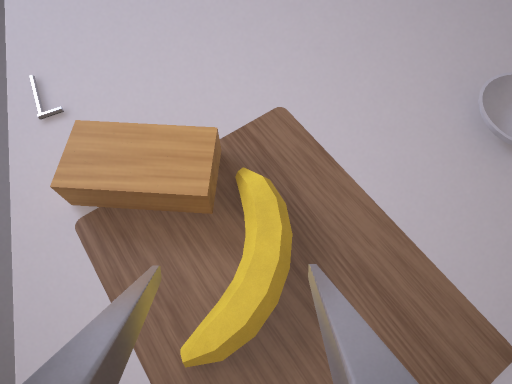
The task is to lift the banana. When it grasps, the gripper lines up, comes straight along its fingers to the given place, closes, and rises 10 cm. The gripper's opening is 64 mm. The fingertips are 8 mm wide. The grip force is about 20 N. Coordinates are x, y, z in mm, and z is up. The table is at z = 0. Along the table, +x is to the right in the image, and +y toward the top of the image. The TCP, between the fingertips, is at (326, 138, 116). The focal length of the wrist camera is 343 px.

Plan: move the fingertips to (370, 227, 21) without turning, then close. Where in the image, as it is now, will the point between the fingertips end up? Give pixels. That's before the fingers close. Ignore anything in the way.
(301, 189)

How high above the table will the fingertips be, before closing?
21 mm

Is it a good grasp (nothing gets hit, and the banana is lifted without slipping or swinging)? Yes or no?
No

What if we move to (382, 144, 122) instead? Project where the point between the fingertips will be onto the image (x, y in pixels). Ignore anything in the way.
(366, 253)

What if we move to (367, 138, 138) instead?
(341, 256)

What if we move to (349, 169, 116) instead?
(285, 205)

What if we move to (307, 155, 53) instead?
(211, 267)

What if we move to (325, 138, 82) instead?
(238, 287)

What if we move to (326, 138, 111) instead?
(235, 273)

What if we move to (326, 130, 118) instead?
(233, 288)
